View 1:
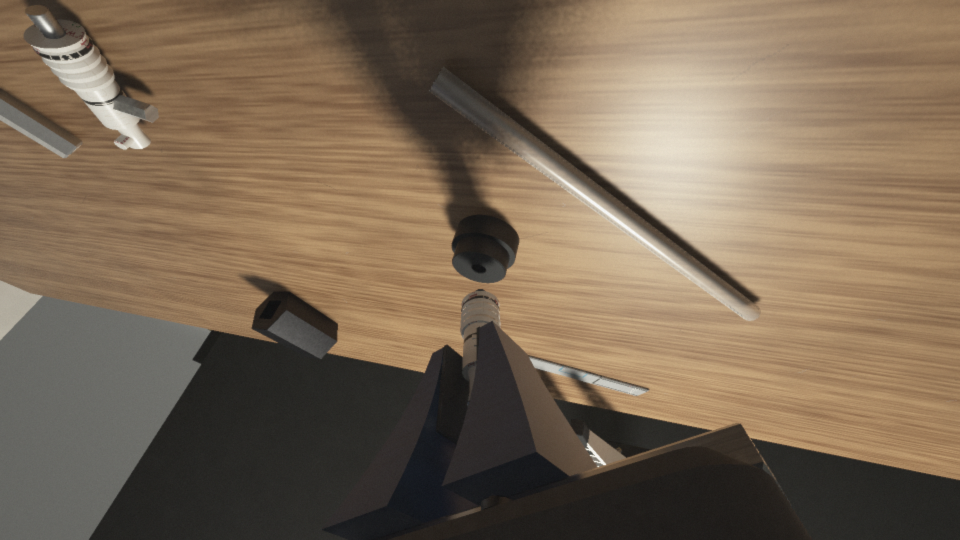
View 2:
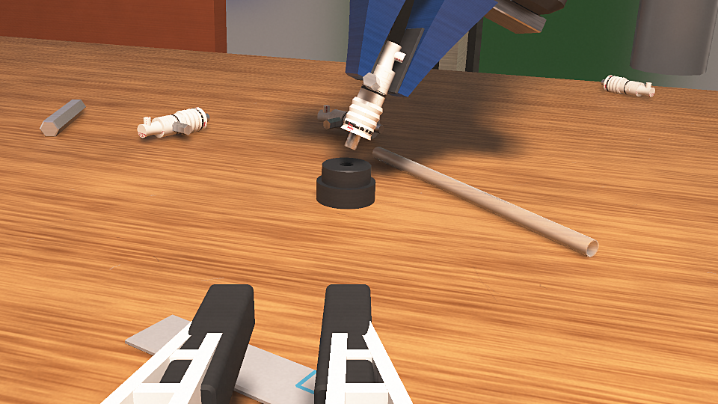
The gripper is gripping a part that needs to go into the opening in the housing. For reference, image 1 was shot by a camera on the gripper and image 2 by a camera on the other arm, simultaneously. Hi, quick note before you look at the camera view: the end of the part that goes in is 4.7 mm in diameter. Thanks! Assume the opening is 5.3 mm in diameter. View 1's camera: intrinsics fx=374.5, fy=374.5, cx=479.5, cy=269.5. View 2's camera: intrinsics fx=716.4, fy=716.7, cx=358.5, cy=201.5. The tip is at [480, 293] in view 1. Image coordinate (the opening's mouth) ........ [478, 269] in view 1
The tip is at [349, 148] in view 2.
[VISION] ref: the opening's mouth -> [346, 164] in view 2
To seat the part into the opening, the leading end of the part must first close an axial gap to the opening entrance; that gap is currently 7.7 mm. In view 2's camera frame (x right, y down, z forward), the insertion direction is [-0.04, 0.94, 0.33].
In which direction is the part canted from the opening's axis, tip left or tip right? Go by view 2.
Left
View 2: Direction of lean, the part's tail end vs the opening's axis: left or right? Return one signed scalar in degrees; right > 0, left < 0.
+21.0
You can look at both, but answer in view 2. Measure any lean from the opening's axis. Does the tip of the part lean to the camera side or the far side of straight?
It leans to the camera side, by 14.6°.
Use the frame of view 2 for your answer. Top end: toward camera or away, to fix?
toward
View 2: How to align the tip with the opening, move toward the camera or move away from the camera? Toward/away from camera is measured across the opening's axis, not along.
Away
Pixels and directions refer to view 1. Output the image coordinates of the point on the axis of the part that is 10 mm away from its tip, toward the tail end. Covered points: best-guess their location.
[480, 313]
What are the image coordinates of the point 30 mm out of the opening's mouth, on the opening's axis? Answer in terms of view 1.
[454, 349]
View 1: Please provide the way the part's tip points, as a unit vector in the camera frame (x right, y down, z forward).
[0.00, -0.61, 0.80]
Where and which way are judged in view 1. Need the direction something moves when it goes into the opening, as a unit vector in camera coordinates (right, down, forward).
[0.24, -0.83, 0.50]
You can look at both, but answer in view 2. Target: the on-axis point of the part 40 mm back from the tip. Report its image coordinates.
[390, 51]
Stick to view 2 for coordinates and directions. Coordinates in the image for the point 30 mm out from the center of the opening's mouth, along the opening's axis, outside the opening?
[349, 88]
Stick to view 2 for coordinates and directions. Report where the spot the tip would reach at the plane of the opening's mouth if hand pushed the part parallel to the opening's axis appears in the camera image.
[349, 167]
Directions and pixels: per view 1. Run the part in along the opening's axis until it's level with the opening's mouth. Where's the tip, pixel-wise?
[485, 275]
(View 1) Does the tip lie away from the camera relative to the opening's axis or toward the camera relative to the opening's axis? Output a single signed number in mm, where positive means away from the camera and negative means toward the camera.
+3
